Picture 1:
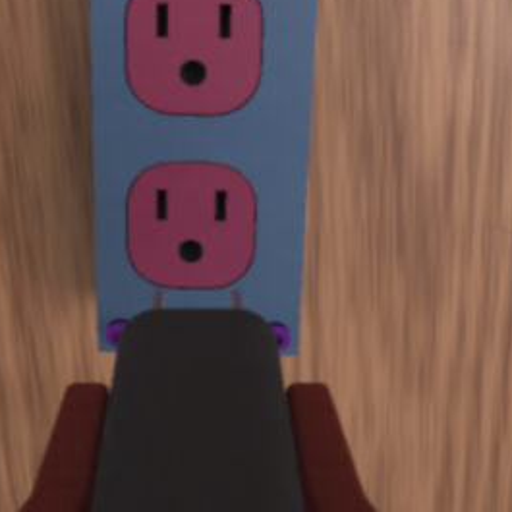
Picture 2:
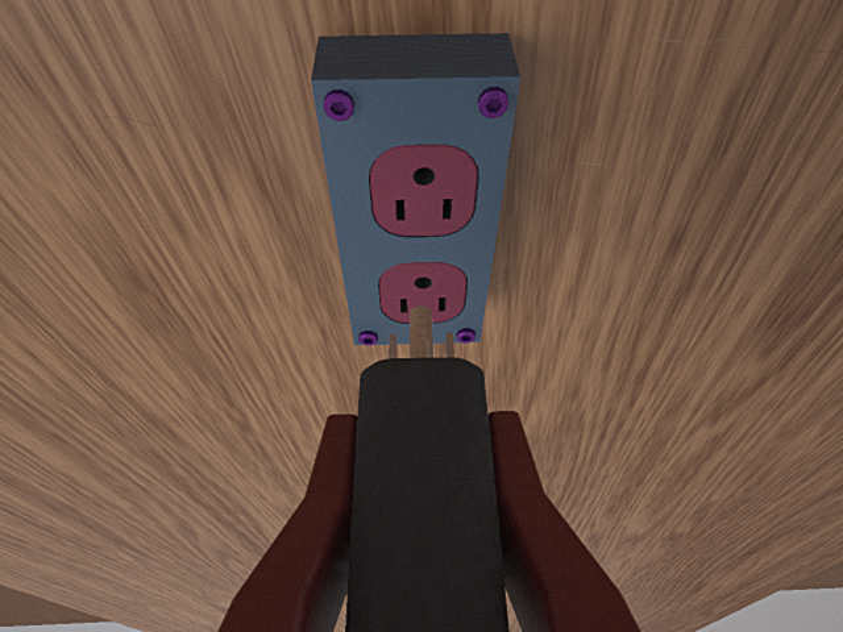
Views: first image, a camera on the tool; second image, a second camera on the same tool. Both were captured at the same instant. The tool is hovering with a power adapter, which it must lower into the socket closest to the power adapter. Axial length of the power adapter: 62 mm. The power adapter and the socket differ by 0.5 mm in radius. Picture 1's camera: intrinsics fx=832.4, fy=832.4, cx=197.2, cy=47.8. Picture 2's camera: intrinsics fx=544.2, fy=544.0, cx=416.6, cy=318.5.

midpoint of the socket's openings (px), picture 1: (190, 226)
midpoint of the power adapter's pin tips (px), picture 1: (197, 332)
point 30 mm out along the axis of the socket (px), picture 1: (187, 304)
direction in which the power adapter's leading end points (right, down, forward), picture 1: [0.00, -0.24, 0.97]
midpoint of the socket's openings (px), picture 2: (423, 194)
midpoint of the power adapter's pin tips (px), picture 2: (421, 326)
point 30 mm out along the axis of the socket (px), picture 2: (428, 279)
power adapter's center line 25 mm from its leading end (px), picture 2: (423, 432)
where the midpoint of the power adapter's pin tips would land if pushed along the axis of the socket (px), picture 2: (415, 201)
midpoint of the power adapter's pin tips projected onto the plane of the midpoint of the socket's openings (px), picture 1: (200, 217)

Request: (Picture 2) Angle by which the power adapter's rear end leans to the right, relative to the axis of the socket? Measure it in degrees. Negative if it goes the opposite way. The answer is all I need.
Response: -1

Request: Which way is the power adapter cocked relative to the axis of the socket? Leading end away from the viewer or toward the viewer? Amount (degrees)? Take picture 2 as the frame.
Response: 1° toward

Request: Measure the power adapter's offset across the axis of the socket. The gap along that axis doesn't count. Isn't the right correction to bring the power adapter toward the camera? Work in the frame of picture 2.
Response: Yes

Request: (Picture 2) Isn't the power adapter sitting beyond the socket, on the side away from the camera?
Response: Yes
